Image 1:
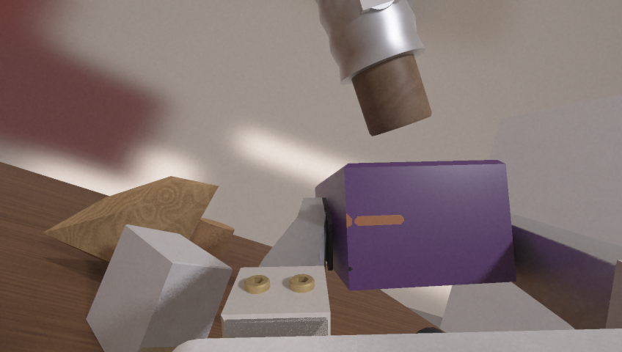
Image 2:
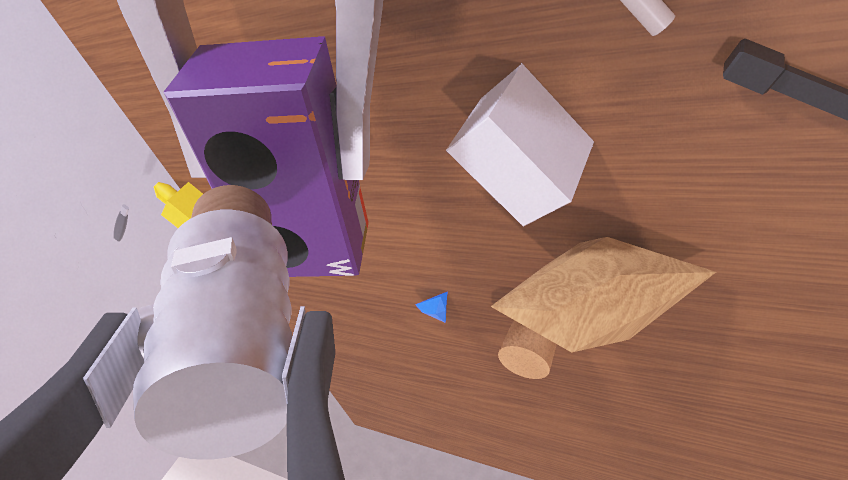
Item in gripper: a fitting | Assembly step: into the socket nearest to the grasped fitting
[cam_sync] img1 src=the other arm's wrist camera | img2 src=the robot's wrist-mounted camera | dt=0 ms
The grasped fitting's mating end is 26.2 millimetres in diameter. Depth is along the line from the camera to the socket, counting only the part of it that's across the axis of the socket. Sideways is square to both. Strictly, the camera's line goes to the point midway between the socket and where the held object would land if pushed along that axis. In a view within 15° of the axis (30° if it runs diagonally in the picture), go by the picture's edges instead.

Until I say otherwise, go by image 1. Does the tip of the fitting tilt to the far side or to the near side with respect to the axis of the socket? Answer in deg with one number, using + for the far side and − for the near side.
15
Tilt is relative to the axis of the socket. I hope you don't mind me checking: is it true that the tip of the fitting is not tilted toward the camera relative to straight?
Yes
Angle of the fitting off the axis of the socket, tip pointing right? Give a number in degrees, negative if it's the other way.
14
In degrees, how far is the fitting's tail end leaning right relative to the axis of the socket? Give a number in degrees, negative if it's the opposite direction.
-14
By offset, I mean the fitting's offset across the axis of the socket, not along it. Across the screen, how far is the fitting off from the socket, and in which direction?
3.3 mm to the left
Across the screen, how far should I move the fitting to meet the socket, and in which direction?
3.3 mm to the right
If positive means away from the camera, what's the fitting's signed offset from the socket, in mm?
+8.3 mm
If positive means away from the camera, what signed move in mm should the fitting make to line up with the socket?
-8.3 mm
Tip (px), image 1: (400, 126)
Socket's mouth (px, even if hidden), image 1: (412, 171)
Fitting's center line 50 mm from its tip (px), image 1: (362, 8)
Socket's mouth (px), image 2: (241, 161)
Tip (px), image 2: (233, 216)
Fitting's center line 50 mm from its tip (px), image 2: (225, 310)
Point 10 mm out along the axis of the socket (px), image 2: (232, 179)
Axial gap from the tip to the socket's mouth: 1.97 cm
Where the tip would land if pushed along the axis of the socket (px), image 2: (249, 180)
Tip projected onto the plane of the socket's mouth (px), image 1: (403, 173)
